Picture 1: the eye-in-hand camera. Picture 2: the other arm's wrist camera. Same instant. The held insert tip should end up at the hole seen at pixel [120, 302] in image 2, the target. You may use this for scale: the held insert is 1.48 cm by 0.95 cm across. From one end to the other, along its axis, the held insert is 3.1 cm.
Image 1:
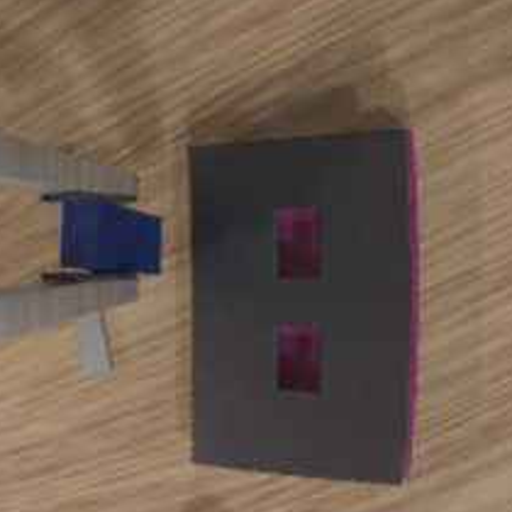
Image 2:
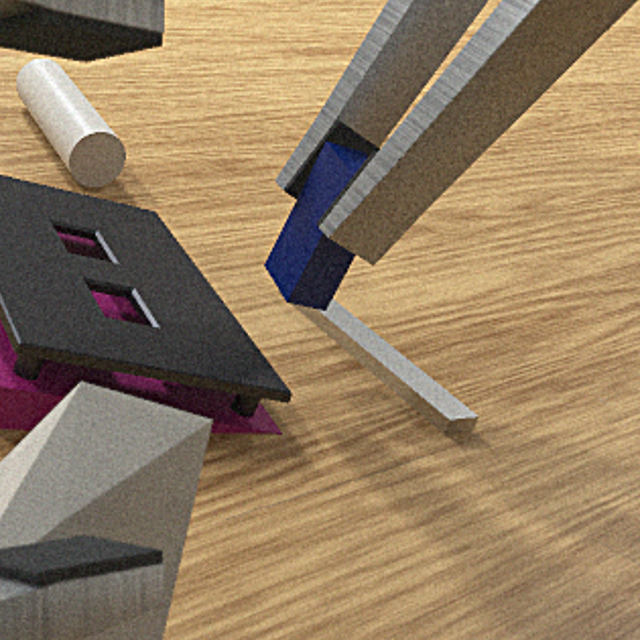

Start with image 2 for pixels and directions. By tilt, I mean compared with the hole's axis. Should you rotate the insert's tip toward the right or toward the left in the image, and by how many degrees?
Toward the right, 2°
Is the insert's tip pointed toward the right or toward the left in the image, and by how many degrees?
Toward the left, 2°
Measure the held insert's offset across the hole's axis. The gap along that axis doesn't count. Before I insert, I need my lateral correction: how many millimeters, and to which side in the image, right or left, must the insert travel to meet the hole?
32 mm, left
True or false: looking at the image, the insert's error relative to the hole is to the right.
True
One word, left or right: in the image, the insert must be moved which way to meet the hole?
left
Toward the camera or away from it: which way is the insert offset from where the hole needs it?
Away
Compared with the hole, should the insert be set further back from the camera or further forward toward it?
Further forward
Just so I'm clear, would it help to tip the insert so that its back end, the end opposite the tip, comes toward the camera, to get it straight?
No
